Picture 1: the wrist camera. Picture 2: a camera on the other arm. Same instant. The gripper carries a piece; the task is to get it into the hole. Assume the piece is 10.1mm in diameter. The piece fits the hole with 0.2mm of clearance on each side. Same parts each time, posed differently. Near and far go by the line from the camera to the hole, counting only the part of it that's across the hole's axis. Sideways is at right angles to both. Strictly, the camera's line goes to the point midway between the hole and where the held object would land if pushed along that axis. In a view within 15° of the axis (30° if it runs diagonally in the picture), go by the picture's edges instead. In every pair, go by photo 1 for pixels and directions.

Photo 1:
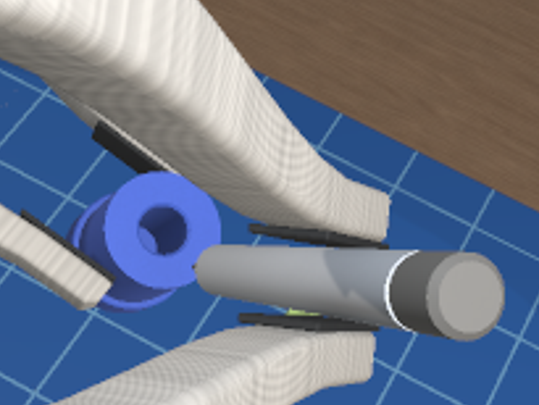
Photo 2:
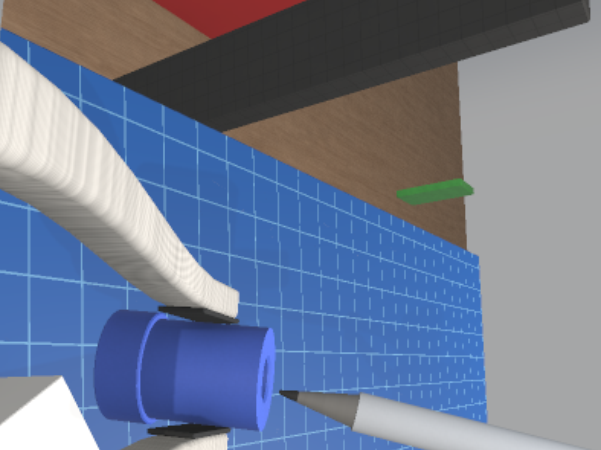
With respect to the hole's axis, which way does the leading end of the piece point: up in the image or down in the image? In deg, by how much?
7.1° up

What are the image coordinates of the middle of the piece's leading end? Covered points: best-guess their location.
(194, 267)

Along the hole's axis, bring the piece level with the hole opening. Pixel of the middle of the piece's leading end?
(191, 268)

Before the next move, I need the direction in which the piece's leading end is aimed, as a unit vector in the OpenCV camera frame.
[-0.41, 0.02, 0.91]

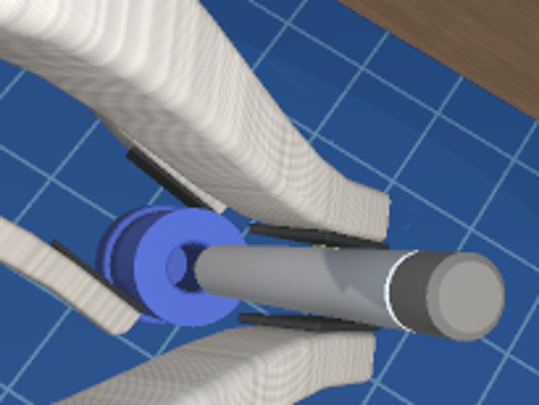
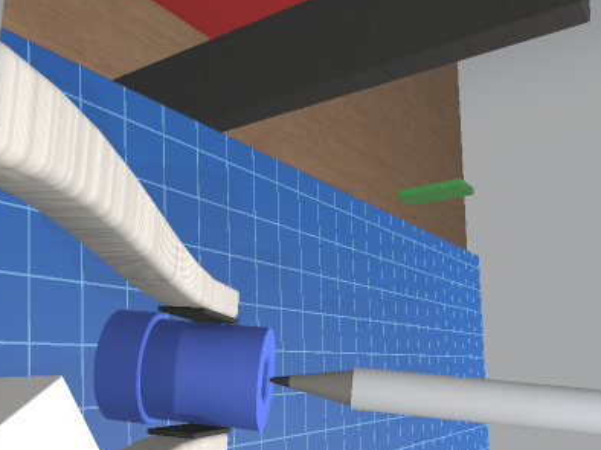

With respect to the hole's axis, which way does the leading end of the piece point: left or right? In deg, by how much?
0.0°

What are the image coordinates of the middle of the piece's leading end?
(194, 267)

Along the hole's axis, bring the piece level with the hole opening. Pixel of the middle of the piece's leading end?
(193, 267)

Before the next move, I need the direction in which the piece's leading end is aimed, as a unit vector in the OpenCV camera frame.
[-0.41, 0.02, 0.91]

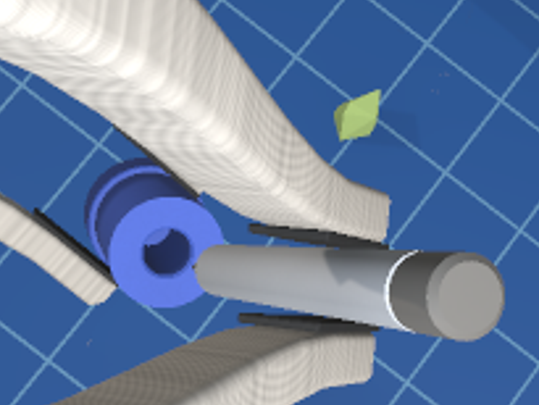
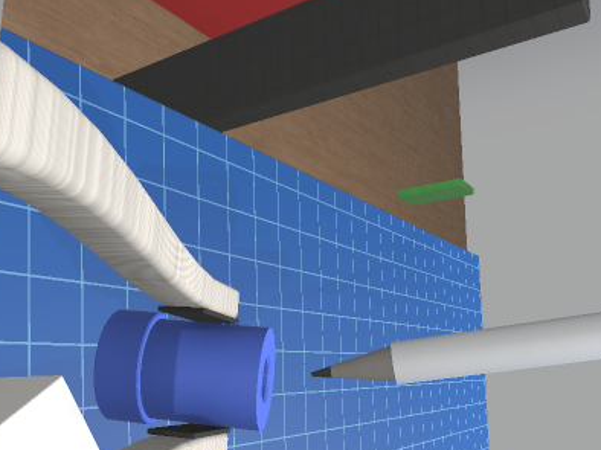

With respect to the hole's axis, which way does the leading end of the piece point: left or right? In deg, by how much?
4.5° left

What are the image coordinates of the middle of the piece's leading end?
(194, 267)

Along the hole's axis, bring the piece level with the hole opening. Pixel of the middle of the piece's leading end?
(185, 254)

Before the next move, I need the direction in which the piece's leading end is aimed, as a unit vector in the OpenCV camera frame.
[-0.41, 0.02, 0.91]

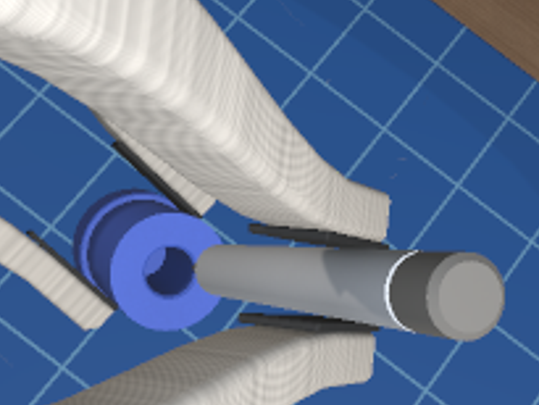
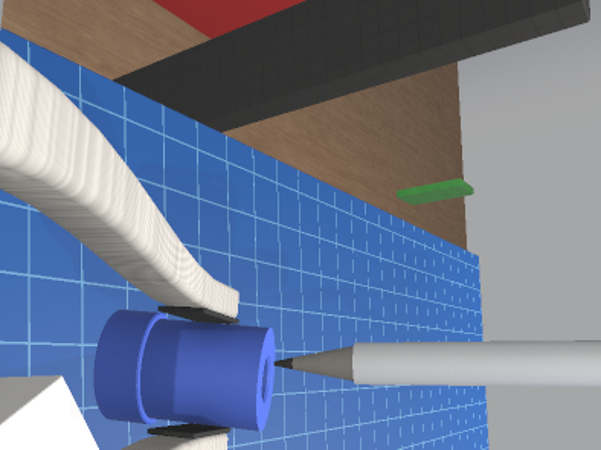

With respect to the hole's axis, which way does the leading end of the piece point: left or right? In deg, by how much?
0.2° right

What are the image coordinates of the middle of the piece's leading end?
(194, 267)

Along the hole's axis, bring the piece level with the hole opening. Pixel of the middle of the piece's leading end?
(193, 266)

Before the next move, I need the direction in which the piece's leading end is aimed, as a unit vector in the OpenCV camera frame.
[-0.41, 0.02, 0.91]
